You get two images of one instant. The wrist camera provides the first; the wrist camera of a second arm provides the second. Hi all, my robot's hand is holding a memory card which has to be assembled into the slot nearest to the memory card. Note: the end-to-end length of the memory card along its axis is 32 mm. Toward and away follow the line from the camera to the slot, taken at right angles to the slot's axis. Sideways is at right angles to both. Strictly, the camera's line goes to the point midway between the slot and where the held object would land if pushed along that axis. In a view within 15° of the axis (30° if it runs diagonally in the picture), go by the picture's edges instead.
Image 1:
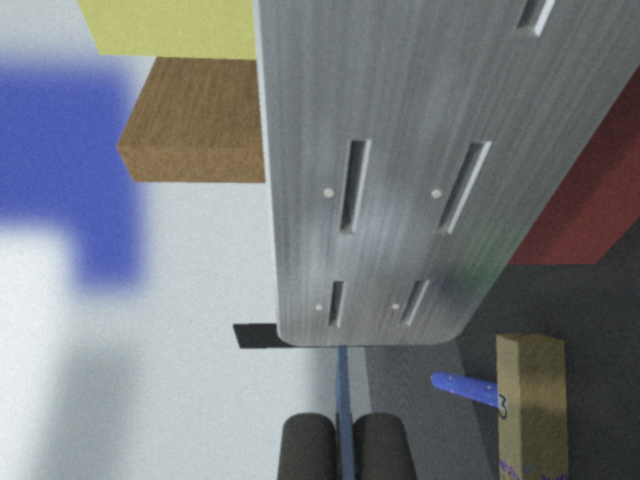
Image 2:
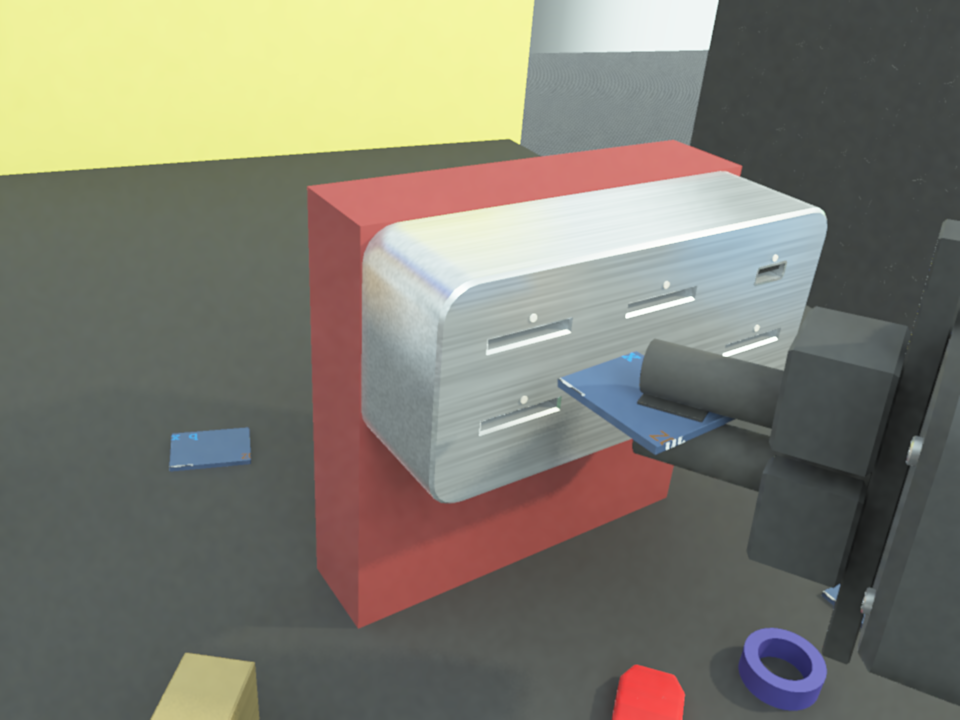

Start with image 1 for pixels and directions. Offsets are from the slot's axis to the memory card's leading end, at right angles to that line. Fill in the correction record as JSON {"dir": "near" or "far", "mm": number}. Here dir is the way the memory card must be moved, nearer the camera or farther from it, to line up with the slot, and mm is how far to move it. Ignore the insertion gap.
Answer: {"dir": "far", "mm": 4.1}
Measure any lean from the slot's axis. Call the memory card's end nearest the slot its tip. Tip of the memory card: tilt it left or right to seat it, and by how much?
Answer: Left by 2°
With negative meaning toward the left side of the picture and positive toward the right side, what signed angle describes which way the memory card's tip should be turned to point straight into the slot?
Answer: -2°
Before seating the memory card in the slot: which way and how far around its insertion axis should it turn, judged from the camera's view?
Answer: clockwise 3°
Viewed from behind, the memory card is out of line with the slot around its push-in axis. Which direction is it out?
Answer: Counterclockwise
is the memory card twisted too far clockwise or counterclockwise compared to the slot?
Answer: counterclockwise
